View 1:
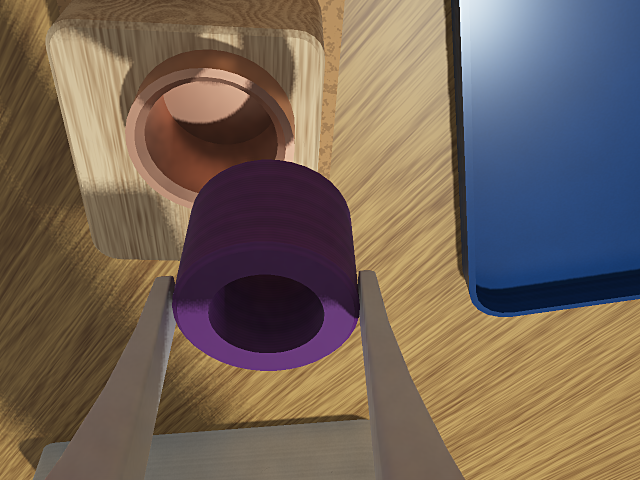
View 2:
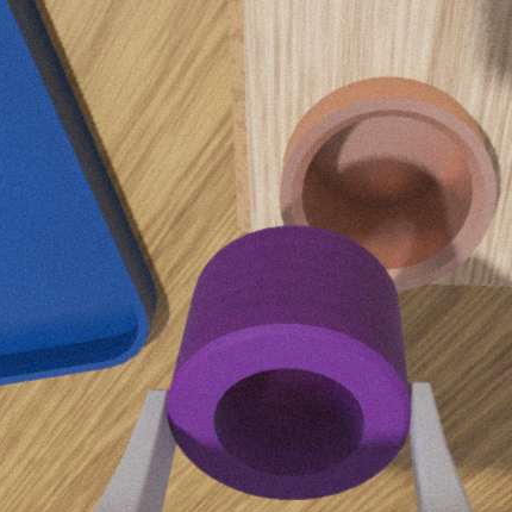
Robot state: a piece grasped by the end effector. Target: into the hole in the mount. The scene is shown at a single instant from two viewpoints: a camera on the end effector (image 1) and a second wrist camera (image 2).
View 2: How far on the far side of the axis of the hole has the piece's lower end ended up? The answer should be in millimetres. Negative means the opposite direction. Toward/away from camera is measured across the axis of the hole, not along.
1.3
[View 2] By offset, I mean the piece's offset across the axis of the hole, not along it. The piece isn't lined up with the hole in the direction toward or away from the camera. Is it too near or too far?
Too far
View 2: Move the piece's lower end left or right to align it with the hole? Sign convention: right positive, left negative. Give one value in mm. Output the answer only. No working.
15.9
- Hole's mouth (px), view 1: x=210, y=146
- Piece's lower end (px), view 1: x=271, y=227
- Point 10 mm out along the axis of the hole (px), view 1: x=206, y=169
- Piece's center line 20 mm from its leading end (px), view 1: x=267, y=298
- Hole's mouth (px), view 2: x=387, y=203
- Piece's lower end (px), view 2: x=296, y=315
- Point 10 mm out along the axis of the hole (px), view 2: x=390, y=230
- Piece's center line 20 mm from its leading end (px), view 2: x=291, y=403
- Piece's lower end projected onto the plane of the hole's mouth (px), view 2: x=303, y=210
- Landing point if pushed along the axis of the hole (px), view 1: x=276, y=140
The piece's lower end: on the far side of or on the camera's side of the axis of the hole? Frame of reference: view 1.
Camera's side
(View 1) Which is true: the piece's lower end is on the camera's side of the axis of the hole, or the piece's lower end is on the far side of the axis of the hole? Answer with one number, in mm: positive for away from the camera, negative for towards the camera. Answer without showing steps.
-4.4
